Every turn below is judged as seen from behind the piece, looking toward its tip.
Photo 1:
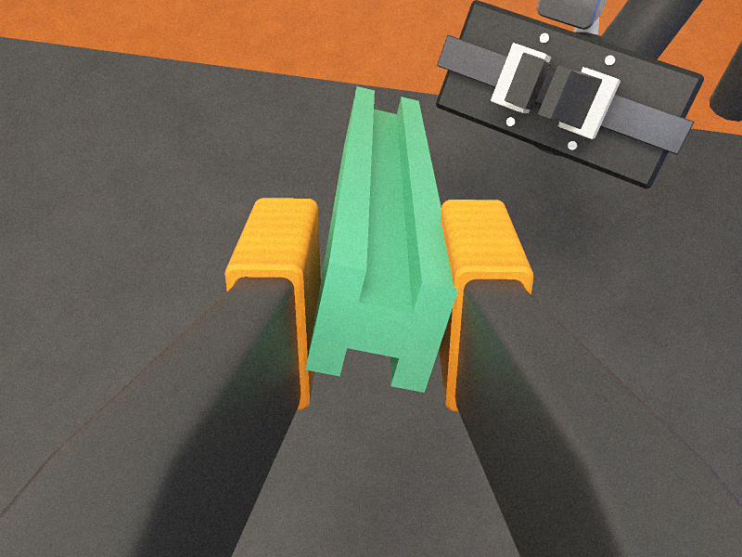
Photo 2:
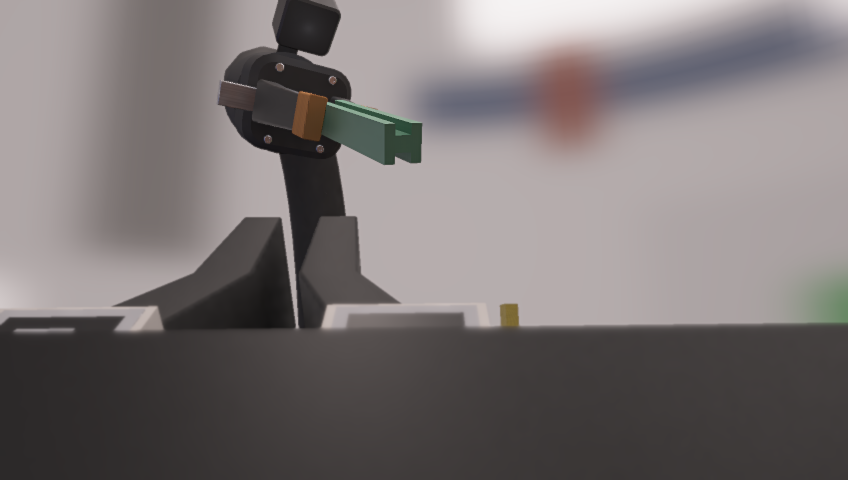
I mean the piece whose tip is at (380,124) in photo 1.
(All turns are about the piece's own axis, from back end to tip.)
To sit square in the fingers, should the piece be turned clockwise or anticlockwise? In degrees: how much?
anticlockwise, 13 deg
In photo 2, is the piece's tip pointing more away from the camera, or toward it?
toward
